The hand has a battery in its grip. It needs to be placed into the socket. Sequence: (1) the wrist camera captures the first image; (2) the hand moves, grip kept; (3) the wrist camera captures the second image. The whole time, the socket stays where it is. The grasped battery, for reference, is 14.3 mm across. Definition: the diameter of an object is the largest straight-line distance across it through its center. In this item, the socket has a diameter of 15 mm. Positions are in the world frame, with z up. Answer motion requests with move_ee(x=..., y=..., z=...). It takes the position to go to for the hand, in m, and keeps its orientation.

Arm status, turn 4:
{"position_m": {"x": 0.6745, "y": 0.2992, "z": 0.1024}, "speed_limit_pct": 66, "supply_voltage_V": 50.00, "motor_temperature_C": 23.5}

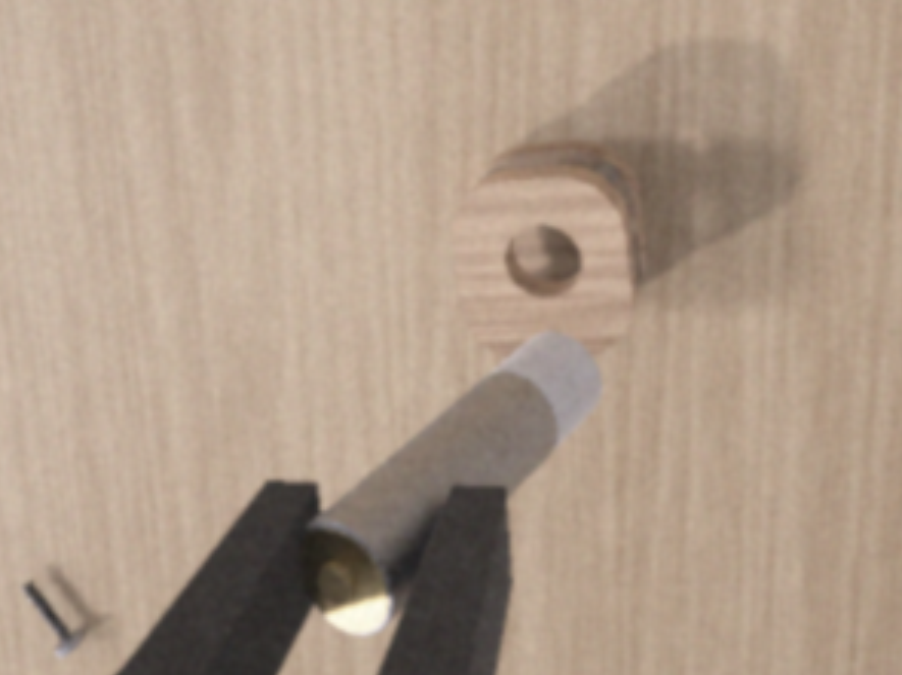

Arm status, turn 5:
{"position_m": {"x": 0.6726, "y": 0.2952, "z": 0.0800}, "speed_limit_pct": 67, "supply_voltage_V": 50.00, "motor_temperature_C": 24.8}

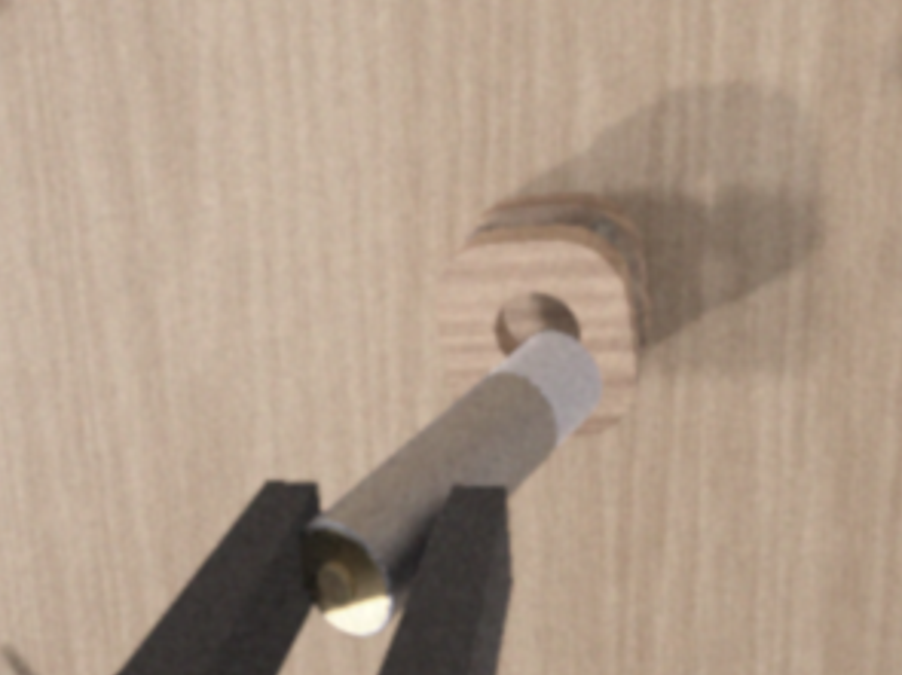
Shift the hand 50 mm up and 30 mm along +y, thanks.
move_ee(x=0.6726, y=0.3252, z=0.1300)
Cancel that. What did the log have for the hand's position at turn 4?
{"x": 0.6745, "y": 0.2992, "z": 0.1024}
